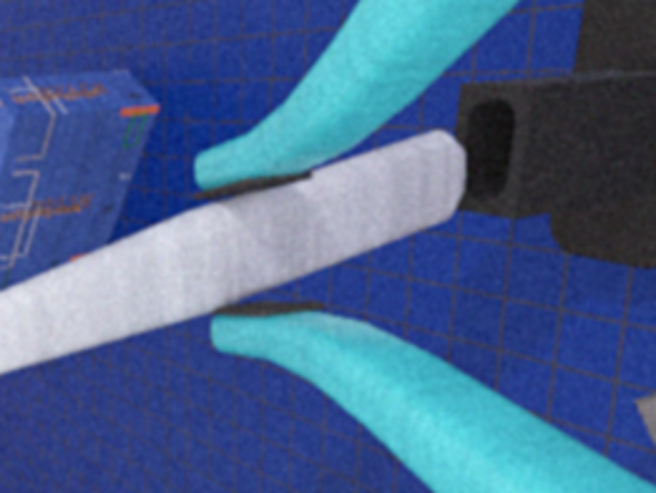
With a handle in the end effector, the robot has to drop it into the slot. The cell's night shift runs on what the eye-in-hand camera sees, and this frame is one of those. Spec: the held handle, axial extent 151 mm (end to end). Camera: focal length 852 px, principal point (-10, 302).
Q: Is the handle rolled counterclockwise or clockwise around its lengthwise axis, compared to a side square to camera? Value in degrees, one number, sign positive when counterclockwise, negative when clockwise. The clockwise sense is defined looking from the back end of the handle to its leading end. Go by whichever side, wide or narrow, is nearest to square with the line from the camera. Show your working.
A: Across its leading end, its midline runs from (452, 197) to (454, 144)
Square to the camera, that would run from (463, 196) to (443, 145)
So it's rolled about 26° clockwise
=> -26
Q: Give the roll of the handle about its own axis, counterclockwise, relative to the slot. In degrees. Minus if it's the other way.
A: -1
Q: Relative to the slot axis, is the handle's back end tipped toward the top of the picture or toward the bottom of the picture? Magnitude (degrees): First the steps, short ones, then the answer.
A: Leading end at (453, 171)
50 mm back along its center line: (227, 252)
If it were straight, that would be at (226, 204)
The difference has a component of 47.6 px toward the bottom of the picture
At about 6.71 px/mm, that's 47.6 / 6.71 = 7.1 mm
Its back end leans asin(7.1 / 50) = 8° that way, so its leading end points toward the top of the picture
=> Down, 8°
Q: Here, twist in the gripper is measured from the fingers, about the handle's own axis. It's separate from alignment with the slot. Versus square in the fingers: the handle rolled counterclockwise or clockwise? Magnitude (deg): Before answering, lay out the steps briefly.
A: Across its leading end, its midline runs from (452, 197) to (454, 144)
Square in the fingers, that would run from (459, 197) to (447, 144)
So it's rolled about 17° clockwise
=> Clockwise, 17°
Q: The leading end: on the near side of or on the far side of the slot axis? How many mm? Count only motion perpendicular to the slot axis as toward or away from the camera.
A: Far side, 4.3 mm
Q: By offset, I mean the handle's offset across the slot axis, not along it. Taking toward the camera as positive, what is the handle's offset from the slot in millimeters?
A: -4.3 mm
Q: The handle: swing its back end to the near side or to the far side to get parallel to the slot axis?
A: Near side
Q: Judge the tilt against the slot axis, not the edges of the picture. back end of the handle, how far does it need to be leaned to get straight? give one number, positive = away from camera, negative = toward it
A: -2°
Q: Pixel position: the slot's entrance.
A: (487, 150)
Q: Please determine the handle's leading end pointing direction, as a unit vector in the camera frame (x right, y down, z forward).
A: [0.88, -0.30, 0.37]
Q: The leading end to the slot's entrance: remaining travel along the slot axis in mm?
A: 3.0 mm
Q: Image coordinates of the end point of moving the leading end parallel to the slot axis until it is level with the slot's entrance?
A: (465, 169)
